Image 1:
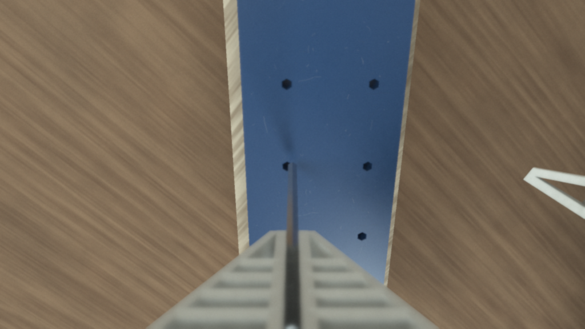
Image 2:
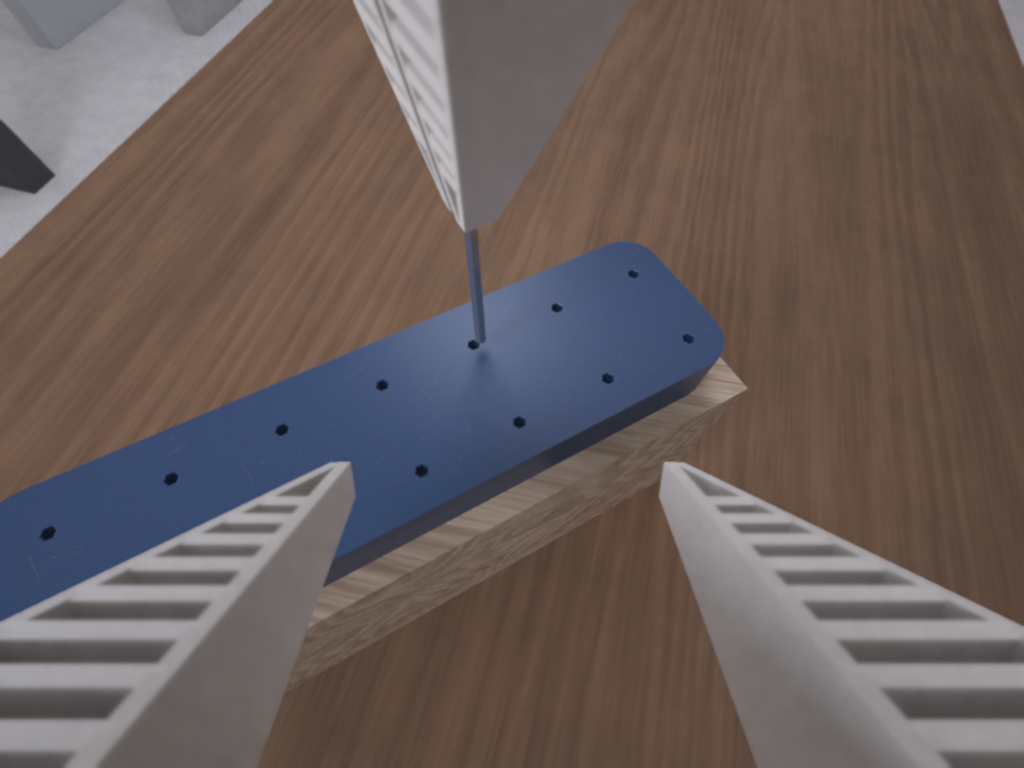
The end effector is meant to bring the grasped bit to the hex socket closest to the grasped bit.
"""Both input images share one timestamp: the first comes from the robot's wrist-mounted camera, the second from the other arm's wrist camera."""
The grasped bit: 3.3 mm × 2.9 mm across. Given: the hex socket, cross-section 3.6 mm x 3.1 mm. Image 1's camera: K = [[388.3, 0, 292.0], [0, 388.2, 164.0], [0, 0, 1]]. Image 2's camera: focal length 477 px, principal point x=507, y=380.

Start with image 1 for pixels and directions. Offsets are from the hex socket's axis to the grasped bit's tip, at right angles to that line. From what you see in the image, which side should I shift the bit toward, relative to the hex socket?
The left
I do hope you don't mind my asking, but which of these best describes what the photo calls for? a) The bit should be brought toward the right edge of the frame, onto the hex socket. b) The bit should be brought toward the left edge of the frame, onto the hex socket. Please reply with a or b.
b
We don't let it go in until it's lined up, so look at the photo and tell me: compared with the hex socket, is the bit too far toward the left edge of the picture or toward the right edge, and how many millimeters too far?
Toward the right edge, 1.8 mm
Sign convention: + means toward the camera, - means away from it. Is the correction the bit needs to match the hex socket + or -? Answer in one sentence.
The correction is -.
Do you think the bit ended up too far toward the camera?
Yes
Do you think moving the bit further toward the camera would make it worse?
Yes
